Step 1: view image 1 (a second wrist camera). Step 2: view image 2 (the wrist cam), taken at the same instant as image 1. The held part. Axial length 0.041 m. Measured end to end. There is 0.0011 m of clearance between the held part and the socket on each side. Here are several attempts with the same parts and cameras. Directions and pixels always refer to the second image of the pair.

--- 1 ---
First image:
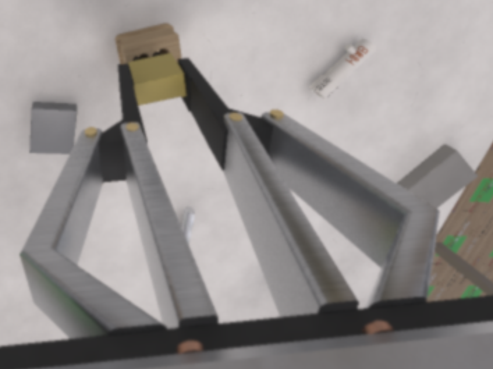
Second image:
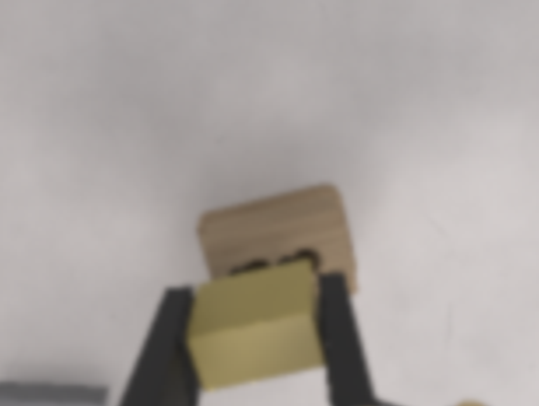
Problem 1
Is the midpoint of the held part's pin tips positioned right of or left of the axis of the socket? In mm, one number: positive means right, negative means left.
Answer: -4.7
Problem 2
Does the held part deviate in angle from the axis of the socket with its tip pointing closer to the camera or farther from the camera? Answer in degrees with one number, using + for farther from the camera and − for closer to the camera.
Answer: -5.1
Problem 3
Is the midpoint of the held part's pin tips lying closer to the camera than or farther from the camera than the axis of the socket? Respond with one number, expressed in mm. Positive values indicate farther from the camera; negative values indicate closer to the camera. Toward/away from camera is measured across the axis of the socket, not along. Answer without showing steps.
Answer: -0.7
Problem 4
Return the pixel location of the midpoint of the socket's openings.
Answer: (282, 268)
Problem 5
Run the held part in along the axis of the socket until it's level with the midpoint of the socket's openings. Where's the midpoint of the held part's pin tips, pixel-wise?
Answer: (262, 269)
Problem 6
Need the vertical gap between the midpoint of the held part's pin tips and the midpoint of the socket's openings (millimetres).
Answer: 1.0 mm

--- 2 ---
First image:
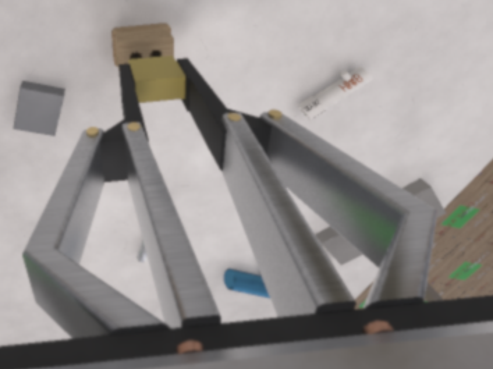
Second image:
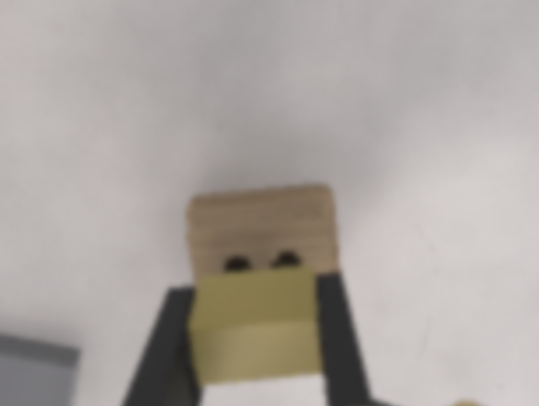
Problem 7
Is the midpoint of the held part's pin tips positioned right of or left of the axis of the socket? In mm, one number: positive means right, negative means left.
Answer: 0.0
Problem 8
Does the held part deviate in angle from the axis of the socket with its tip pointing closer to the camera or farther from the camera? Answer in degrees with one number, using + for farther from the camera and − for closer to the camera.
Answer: 0.0
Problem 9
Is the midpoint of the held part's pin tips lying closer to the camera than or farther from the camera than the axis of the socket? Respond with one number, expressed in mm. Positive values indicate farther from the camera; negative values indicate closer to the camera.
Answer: 0.0
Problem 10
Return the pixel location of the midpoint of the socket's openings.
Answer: (262, 268)
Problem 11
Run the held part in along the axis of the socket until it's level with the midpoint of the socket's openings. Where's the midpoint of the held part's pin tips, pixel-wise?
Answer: (262, 268)
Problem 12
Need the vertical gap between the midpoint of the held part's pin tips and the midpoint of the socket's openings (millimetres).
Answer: 1.3 mm

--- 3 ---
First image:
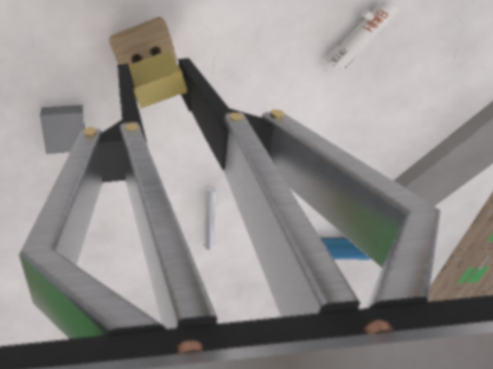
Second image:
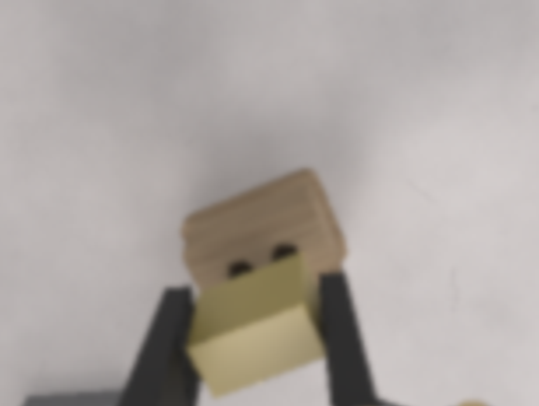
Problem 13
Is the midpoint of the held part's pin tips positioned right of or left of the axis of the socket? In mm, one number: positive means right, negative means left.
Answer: 0.0
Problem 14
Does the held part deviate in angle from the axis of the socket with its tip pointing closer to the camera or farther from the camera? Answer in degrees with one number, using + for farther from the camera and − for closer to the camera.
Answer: 0.0
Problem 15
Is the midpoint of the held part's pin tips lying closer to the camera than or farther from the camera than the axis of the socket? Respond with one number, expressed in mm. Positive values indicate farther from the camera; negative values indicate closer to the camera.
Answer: 0.1
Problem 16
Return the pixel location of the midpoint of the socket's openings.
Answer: (263, 267)
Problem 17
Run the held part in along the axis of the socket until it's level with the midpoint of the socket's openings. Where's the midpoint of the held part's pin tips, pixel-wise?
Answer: (263, 267)
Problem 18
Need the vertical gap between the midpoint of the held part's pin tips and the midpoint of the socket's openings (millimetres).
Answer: 1.6 mm
